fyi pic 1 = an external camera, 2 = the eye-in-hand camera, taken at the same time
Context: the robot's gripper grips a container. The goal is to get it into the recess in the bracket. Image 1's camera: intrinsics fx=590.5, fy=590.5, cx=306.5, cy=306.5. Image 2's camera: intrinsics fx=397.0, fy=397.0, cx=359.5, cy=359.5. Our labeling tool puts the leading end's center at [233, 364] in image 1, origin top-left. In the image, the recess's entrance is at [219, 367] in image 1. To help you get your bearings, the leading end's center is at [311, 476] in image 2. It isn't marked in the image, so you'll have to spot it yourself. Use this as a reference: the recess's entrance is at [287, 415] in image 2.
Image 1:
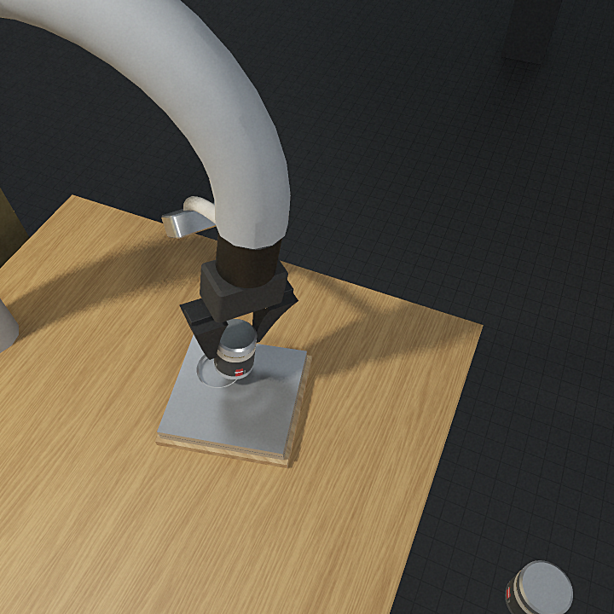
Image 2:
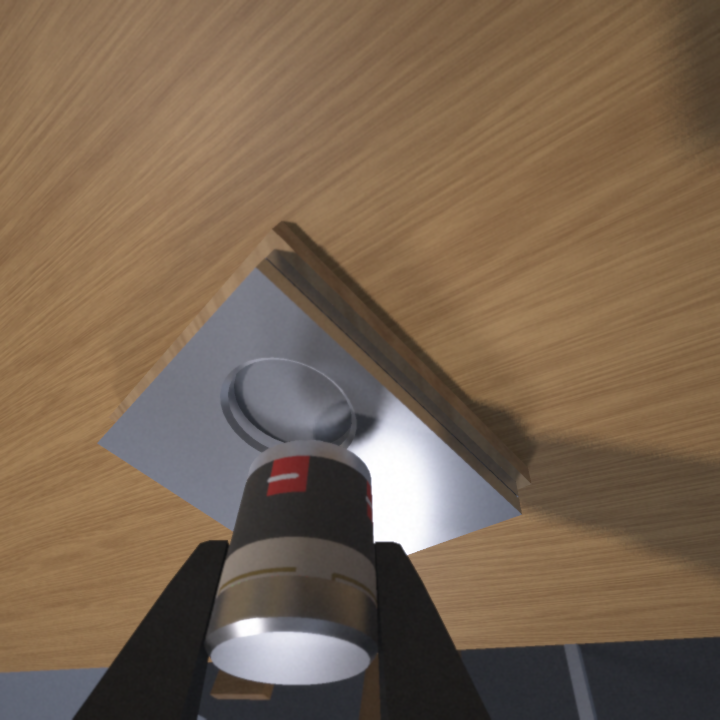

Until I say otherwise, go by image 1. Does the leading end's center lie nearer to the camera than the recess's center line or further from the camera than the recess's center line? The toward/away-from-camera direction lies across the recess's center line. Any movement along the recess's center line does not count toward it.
Nearer
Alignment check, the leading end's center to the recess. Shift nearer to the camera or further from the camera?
Further
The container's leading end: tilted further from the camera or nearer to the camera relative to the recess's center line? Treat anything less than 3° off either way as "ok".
ok
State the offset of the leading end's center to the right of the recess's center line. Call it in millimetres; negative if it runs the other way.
14.6
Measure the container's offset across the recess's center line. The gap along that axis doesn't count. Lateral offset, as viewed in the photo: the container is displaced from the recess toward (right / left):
Right
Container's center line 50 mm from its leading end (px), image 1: [236, 334]
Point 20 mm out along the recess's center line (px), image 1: [216, 357]
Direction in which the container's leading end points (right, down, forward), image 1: [-0.14, 0.64, 0.75]
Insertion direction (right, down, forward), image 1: [0.03, 0.60, 0.80]
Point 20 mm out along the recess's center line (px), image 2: [266, 460]
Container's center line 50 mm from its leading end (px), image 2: [292, 655]
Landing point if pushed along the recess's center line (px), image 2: [321, 446]
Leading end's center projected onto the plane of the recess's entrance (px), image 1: [235, 370]
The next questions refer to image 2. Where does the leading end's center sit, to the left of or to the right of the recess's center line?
Right
